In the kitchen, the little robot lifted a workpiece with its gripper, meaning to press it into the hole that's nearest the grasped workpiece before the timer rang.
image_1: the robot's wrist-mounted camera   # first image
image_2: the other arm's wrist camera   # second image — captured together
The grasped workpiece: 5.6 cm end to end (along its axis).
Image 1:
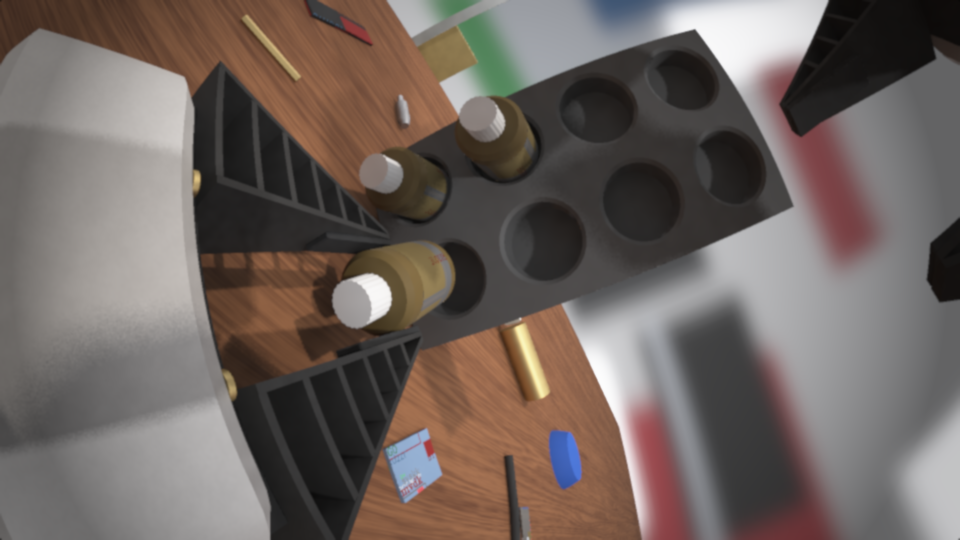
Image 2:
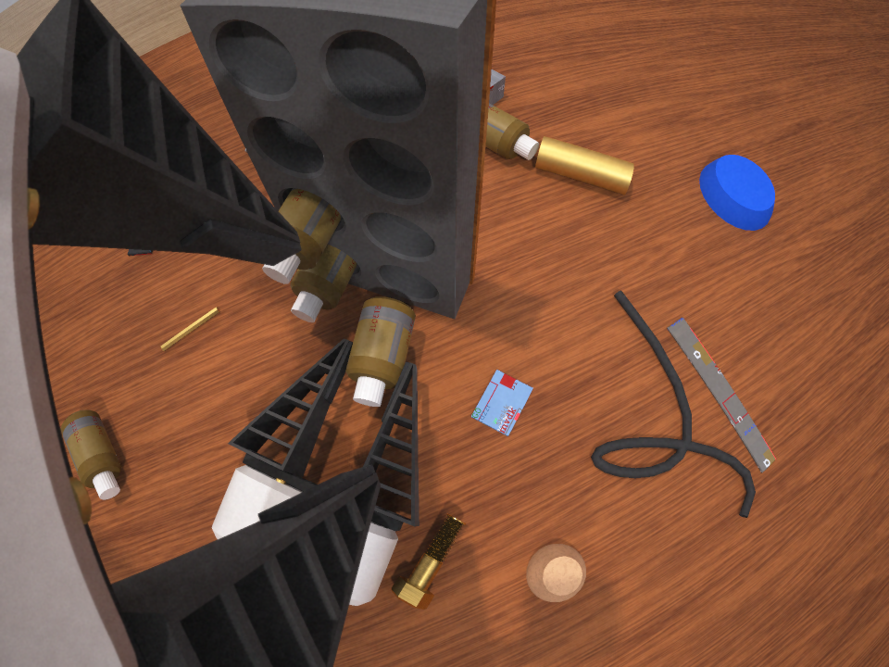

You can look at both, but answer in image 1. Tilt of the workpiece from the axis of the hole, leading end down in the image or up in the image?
Up

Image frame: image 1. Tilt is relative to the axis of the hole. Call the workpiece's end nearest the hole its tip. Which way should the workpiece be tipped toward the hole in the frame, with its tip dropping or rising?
dropping

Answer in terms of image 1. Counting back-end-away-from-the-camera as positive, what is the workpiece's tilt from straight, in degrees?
-3.1 degrees

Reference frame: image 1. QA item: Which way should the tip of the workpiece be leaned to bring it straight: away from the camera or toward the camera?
The tip should be leaned 3.1° toward the camera.

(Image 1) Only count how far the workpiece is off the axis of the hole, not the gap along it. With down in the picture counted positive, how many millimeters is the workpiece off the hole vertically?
-3.0 mm

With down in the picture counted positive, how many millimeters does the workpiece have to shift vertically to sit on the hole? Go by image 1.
3.0 mm

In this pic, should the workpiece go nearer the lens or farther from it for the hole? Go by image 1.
Nearer

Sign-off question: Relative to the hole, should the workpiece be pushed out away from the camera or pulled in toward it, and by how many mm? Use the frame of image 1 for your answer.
In toward the camera, 4.4 mm

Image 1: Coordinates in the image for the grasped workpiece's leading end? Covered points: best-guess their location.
[424, 273]

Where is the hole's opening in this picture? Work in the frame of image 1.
[447, 279]

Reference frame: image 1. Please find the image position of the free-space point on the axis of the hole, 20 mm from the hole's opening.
[428, 280]

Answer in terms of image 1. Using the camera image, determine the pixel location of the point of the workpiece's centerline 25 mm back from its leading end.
[398, 284]

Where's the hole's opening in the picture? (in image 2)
[406, 284]

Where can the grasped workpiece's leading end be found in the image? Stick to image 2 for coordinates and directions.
[390, 307]

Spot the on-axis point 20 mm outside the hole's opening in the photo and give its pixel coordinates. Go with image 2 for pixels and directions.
[393, 315]

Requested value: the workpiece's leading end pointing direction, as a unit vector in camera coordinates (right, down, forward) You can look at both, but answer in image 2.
[0.19, -0.91, 0.36]

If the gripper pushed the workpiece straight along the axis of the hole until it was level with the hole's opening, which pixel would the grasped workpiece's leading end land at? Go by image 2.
[400, 285]

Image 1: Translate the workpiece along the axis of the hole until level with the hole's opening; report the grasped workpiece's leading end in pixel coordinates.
[438, 273]

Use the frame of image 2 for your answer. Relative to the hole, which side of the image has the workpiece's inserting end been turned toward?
Left

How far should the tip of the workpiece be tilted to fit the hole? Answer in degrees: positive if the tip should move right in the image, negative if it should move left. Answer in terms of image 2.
+9.3°
